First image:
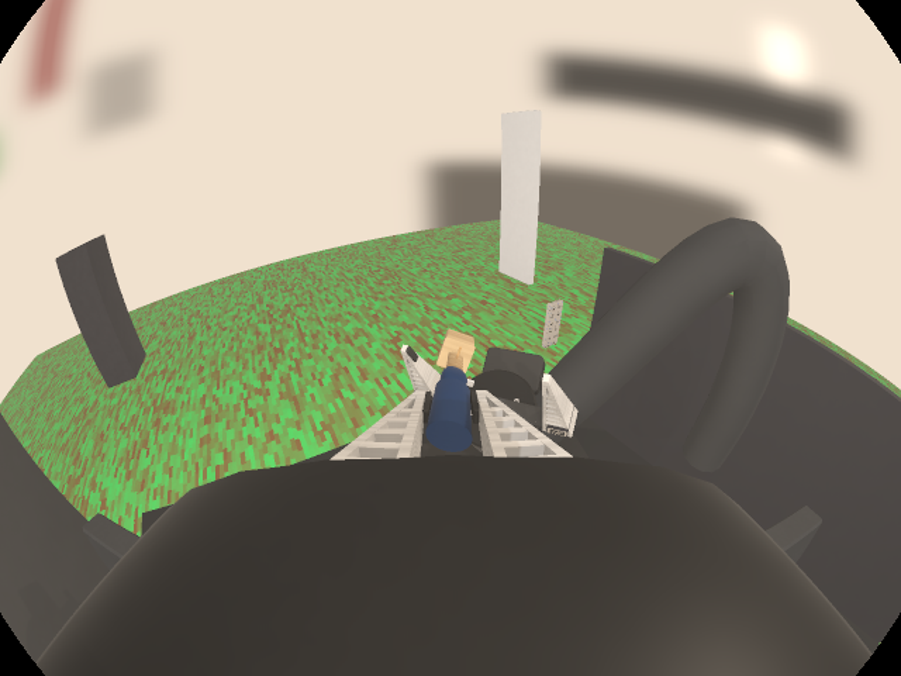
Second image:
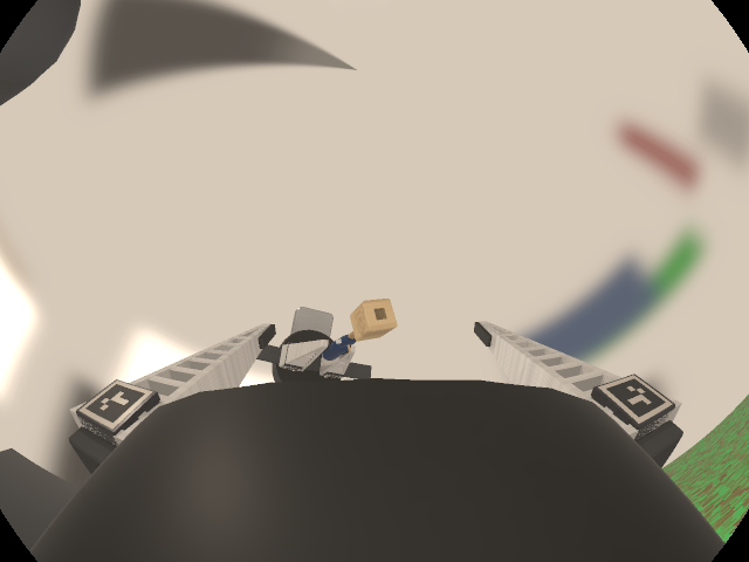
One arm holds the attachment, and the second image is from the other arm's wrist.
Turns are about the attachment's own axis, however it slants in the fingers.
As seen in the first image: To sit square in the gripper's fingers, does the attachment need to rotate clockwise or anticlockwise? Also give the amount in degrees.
anticlockwise, 20°
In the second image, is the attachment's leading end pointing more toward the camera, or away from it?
toward
